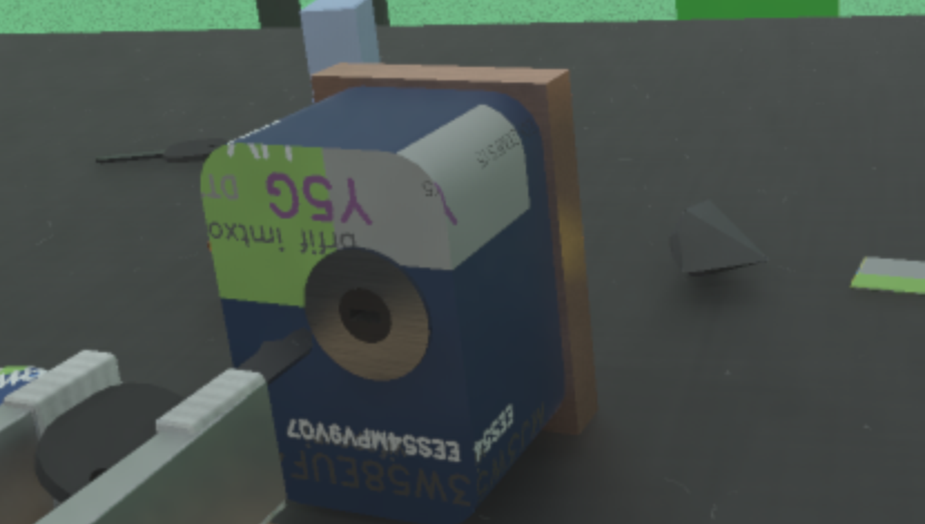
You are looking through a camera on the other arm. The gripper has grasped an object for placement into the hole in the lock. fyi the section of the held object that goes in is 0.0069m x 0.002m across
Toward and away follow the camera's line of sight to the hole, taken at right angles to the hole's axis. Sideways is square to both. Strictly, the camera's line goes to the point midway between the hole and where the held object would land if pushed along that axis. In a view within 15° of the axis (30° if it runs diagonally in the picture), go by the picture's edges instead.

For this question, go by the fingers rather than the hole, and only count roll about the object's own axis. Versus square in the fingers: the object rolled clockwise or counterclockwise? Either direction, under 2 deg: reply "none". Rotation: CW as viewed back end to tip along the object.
clockwise
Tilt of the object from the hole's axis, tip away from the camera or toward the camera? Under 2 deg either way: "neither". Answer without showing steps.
neither
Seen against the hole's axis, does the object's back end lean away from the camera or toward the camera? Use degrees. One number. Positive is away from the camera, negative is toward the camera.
0
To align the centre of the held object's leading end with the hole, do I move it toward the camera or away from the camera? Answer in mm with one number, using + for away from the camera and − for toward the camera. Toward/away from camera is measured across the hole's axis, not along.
+3.8
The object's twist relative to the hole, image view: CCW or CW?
CW
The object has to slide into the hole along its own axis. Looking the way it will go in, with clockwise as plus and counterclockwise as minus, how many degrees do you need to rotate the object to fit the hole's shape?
-31°
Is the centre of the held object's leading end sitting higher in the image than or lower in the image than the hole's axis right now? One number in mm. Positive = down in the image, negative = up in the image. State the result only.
-4.4
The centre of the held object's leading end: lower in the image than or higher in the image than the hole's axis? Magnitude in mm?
4.4 mm higher
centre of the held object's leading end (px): (306, 333)
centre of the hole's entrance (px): (365, 315)
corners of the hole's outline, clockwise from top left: (349, 308), (379, 311), (381, 322), (350, 319)
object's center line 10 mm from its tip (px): (273, 357)
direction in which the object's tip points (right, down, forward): [0.31, -0.29, 0.90]
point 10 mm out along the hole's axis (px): (337, 337)
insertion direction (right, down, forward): [0.31, -0.29, 0.90]
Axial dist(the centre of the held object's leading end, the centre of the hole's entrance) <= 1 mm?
no
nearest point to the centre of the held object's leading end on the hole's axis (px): (308, 359)
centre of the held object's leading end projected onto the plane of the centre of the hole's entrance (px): (363, 291)
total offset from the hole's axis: 5.8 mm
